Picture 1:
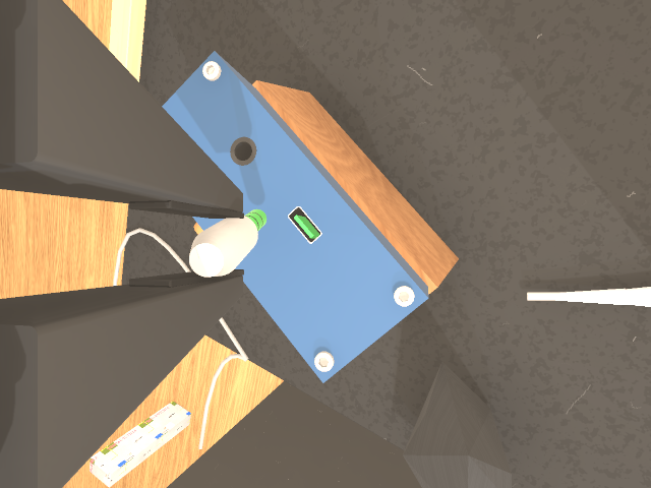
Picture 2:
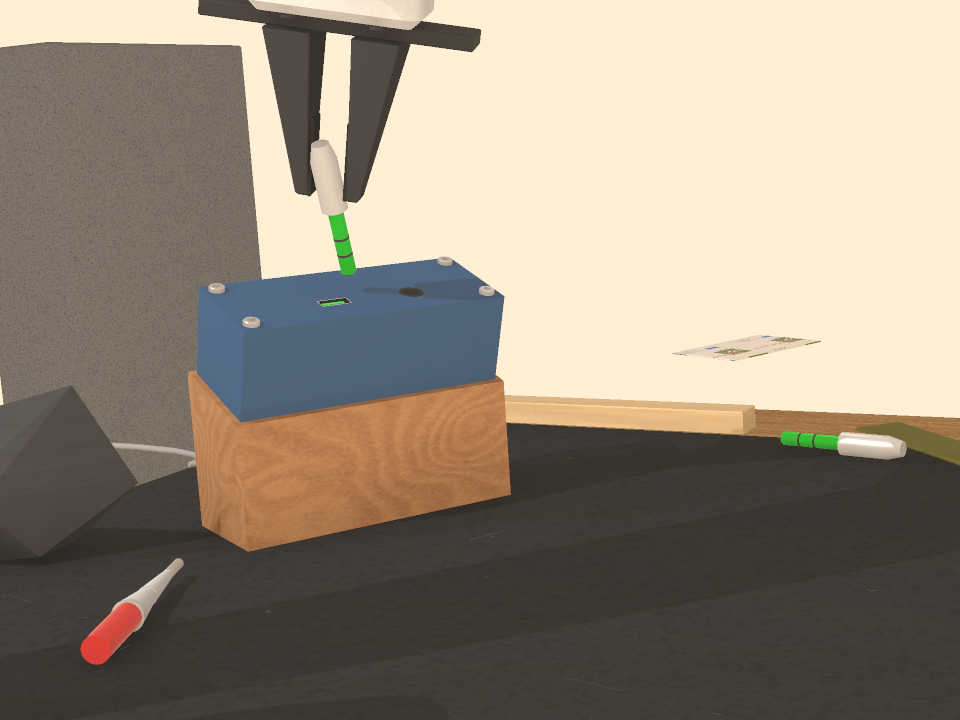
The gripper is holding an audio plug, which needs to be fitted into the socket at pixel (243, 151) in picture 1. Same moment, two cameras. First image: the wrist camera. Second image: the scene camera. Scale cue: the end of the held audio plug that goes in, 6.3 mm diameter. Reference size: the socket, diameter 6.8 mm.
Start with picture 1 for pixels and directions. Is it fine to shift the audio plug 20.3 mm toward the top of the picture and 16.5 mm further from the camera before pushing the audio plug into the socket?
Not yet. Swing the audio plug's rear end 7° toward the top of the picture and 16° further from the camera, pivoting on its tip. Then make that move, and push it straight in.
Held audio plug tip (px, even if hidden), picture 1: (257, 218)
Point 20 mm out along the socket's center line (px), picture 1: (216, 137)
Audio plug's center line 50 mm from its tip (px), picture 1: (218, 250)
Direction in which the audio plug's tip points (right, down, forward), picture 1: [0.02, -0.20, 0.98]
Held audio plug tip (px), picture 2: (349, 272)
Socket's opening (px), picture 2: (411, 292)
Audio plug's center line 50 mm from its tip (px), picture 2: (324, 164)
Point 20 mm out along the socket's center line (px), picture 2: (415, 246)
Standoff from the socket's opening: 7.7 mm
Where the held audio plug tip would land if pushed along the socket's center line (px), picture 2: (348, 290)
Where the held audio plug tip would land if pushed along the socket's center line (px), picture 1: (266, 219)
